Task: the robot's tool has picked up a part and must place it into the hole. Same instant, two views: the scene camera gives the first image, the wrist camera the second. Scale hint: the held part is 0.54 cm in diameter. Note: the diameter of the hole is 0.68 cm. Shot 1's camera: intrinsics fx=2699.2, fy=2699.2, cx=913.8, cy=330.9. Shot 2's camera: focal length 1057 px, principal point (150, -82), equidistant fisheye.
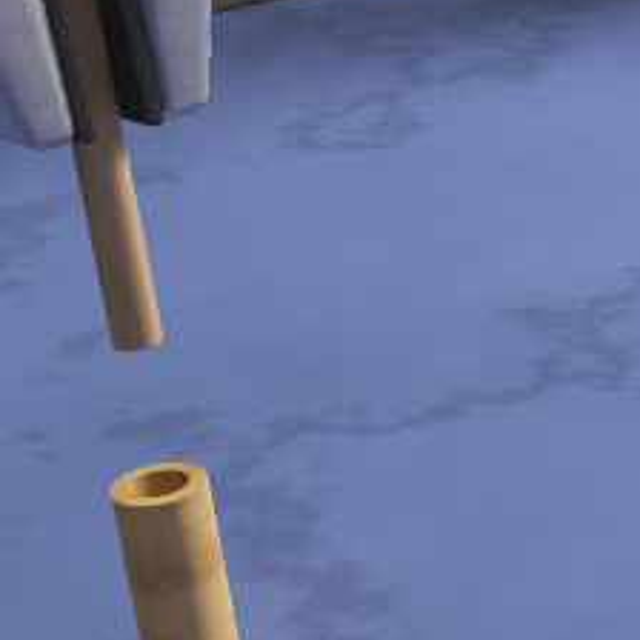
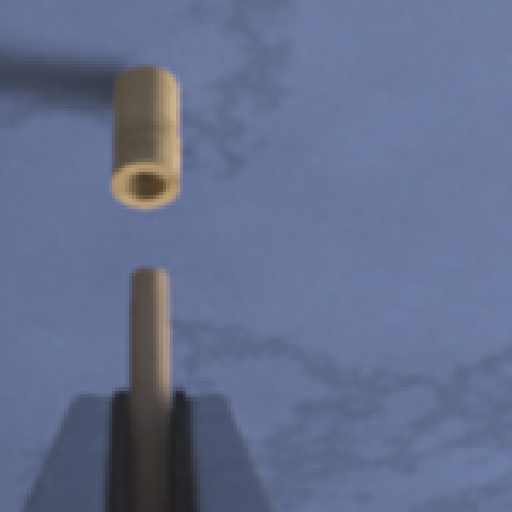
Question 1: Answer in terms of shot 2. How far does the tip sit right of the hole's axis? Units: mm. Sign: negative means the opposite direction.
1

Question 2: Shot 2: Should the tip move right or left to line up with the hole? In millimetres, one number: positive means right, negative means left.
-1
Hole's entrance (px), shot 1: (158, 483)
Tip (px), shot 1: (137, 341)
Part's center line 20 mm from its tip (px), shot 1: (102, 166)
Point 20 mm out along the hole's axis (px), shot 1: (126, 318)
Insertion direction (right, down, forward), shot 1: [0.06, 0.91, 0.40]
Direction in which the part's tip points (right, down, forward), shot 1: [0.08, 0.93, 0.37]
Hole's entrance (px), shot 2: (145, 186)
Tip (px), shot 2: (148, 278)
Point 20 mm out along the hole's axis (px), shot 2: (145, 290)
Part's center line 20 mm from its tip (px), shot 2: (149, 394)
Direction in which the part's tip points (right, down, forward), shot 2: [-0.01, -0.52, 0.85]
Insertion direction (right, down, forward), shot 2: [0.00, -0.56, 0.83]
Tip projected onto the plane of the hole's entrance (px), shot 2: (148, 189)
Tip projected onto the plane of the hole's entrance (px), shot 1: (165, 484)

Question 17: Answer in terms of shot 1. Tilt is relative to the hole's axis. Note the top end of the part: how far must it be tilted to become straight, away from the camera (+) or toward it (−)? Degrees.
-2°

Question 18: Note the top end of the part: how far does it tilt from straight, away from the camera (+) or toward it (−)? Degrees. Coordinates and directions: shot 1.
2°
